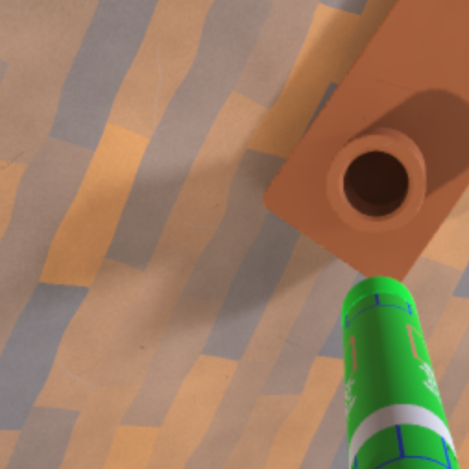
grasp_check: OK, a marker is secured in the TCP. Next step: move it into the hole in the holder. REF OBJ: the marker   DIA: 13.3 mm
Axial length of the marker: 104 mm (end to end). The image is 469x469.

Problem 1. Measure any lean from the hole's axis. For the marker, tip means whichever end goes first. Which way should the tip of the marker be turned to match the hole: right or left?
Right

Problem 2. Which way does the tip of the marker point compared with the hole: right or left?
Left

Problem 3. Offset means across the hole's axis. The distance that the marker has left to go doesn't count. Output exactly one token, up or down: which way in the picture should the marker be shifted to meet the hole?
up

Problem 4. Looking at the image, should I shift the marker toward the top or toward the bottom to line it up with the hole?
Shift it toward the top of the image.

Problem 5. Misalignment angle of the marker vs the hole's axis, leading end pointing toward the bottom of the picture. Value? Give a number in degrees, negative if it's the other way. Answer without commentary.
-5

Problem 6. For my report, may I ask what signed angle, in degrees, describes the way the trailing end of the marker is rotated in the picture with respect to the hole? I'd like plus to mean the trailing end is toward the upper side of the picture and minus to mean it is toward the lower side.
-5°
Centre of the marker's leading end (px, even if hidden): (378, 310)
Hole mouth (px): (376, 184)
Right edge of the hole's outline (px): (409, 184)
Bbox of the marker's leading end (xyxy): [346, 280, 409, 340]
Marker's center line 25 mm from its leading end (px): (386, 363)
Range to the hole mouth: 25.7 cm
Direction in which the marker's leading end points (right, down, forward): [-0.10, -0.11, 0.99]
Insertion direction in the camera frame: [0.00, -0.03, 1.00]
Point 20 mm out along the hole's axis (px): (371, 195)
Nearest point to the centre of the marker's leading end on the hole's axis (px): (355, 238)
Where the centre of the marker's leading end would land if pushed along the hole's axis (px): (391, 235)
